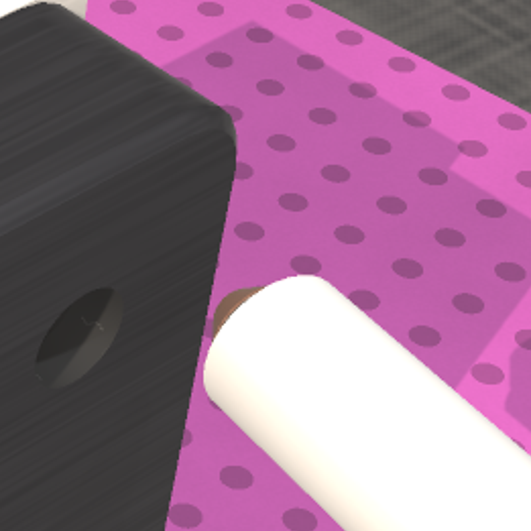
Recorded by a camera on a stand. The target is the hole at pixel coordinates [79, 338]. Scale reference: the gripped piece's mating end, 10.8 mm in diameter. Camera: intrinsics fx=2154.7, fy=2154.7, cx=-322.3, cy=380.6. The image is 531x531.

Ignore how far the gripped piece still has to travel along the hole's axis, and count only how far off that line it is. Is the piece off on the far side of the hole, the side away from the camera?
Yes
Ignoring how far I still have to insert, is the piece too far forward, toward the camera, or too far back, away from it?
It's too far back.
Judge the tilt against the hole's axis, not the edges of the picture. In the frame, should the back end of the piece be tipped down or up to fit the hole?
up
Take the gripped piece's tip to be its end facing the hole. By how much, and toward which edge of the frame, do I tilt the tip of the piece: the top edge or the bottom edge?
6° toward the bottom edge
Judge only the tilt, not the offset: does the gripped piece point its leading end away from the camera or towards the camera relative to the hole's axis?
Away
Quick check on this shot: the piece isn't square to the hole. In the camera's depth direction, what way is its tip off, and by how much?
Away from the camera, 10°
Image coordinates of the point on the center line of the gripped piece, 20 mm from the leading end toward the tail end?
(359, 423)
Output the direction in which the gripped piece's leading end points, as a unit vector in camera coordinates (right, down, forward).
[-0.42, -0.58, 0.70]
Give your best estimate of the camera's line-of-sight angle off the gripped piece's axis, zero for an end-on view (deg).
54
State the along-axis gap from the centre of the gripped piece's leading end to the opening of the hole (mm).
6
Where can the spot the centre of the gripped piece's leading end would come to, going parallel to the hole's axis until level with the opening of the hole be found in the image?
(188, 276)
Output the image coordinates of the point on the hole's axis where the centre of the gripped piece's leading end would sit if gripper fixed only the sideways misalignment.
(123, 372)
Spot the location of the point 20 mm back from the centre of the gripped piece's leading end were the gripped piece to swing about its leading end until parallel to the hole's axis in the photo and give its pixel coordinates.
(387, 417)
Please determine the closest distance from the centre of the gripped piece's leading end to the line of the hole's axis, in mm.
16
